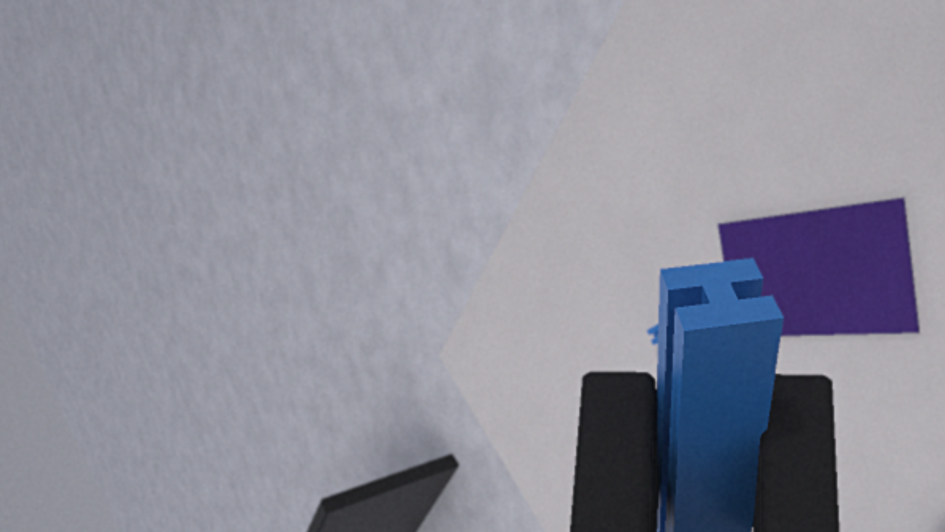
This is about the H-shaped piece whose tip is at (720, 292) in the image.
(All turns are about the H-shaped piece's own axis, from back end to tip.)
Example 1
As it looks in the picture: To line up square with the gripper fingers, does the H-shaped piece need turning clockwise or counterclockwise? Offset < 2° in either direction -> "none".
Clockwise
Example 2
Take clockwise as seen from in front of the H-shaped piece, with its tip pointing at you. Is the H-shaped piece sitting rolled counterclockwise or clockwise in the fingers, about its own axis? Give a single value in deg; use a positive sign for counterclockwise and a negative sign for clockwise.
+16
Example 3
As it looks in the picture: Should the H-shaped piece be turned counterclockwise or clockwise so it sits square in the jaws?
Clockwise
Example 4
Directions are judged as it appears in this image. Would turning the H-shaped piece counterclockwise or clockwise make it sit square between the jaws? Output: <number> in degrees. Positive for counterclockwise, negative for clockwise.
-16
